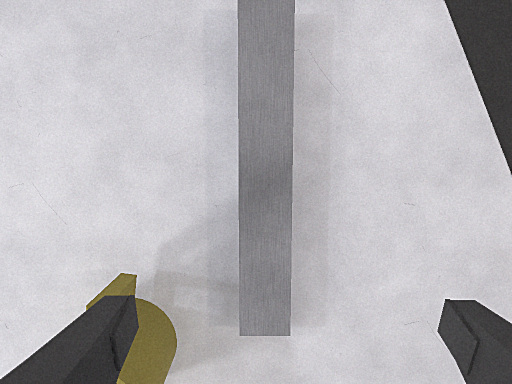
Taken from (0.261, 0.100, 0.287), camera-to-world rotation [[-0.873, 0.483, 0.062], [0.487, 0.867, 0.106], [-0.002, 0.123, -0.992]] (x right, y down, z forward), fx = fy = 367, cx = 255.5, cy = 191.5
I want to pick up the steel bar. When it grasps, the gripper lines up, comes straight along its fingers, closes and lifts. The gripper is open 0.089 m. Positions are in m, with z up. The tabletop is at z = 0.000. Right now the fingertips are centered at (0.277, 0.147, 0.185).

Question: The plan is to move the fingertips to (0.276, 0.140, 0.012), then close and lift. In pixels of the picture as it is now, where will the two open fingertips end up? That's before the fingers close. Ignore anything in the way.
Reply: (206, 201) and (323, 202)

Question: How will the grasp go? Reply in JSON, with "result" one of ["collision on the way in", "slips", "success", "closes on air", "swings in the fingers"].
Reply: {"result": "swings in the fingers"}

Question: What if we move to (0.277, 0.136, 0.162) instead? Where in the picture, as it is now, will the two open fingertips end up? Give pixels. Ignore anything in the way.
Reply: (141, 255) and (394, 259)

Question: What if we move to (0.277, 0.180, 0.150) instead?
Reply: (208, 338) and (431, 341)

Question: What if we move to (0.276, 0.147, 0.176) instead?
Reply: (148, 297) and (428, 301)
